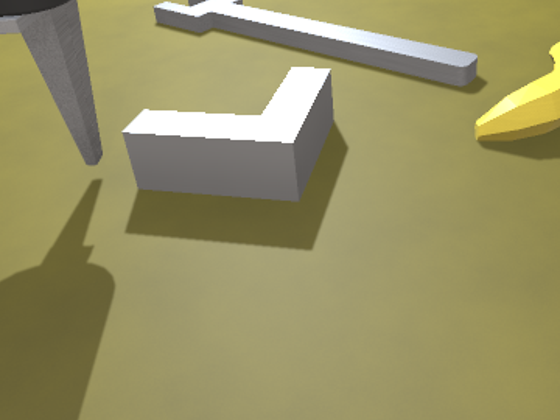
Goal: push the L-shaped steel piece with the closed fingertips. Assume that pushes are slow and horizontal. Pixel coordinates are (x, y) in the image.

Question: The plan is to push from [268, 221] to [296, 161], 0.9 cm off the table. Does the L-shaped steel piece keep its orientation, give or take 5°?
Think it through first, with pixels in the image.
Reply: In the image, it goes mostly up.
The center of mass is at [254, 139]. Projected to the push's height, it's at [256, 152].
The push's line passes right of the center of mass.
Pushing up, right of the center of mass, turns it counterclockwise.
Answer: No
